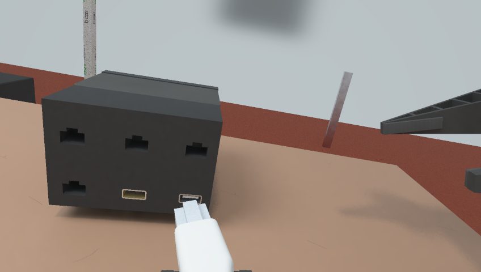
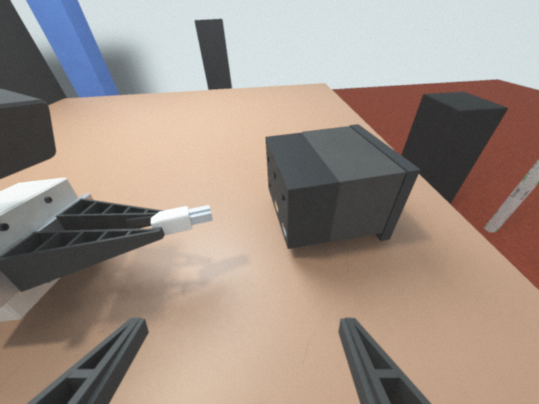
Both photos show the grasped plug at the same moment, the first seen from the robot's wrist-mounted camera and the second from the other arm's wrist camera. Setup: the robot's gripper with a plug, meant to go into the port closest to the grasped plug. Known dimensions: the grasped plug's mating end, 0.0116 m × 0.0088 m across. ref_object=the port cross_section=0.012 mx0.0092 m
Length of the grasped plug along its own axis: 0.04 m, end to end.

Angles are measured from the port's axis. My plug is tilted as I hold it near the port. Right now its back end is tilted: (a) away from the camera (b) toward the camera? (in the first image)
b

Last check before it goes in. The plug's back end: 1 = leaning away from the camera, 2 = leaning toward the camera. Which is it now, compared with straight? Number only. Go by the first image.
2

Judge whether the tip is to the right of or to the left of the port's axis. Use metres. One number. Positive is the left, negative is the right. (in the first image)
+0.0004

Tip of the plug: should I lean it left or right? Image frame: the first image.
Right.

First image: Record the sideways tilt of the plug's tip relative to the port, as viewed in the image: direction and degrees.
Left, 11°
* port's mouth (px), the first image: (196, 151)
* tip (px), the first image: (190, 213)
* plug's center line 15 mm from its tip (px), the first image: (197, 238)
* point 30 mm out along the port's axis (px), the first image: (194, 177)
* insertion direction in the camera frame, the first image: [-0.12, -0.35, 0.93]
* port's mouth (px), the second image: (284, 201)
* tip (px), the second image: (210, 213)
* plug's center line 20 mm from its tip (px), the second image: (182, 219)
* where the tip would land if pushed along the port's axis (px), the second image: (283, 201)
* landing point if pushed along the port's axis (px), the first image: (195, 152)

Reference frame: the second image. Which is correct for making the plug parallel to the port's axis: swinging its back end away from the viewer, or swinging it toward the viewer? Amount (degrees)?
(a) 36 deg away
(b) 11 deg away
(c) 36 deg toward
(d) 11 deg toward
b

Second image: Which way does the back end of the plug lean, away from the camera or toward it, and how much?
Toward the camera, 11 degrees.
